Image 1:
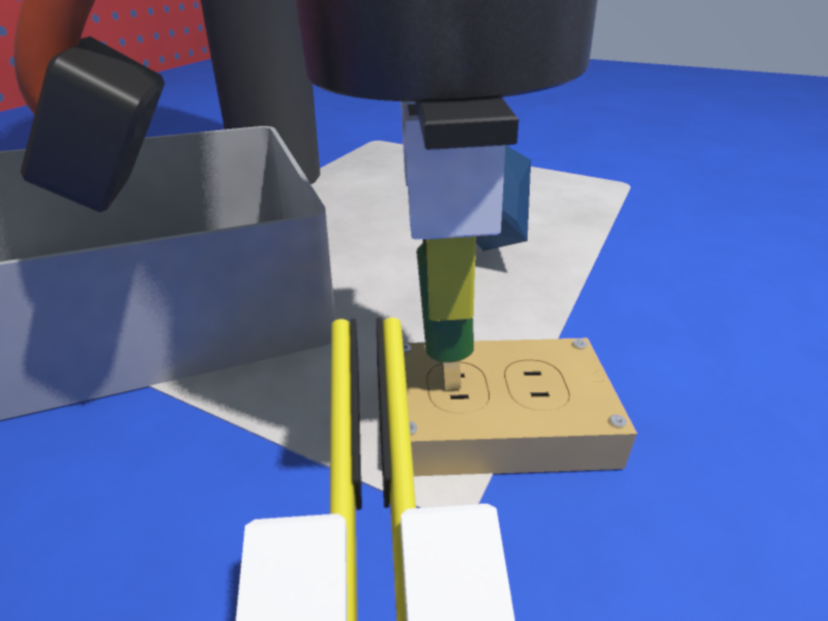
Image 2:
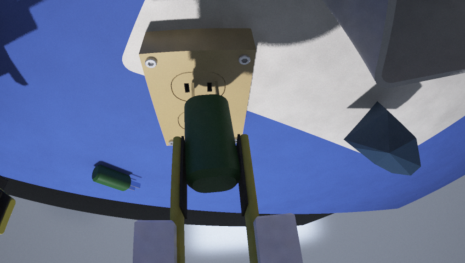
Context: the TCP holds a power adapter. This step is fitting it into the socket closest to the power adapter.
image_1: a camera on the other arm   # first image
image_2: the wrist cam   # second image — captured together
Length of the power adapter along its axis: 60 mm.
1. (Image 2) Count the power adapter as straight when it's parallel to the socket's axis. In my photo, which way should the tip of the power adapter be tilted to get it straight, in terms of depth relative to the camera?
Toward the camera
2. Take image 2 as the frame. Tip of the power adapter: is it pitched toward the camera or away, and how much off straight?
Away, 6°
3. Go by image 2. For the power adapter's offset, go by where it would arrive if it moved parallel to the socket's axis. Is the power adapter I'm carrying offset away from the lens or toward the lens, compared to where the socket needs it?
It's offset toward the lens.
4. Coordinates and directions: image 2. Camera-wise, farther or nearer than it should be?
Nearer
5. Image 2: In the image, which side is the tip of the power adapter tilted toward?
Left
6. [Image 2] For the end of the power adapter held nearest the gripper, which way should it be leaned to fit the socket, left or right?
left
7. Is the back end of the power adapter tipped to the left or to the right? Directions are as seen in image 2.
right
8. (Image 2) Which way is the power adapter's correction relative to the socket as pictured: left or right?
Left
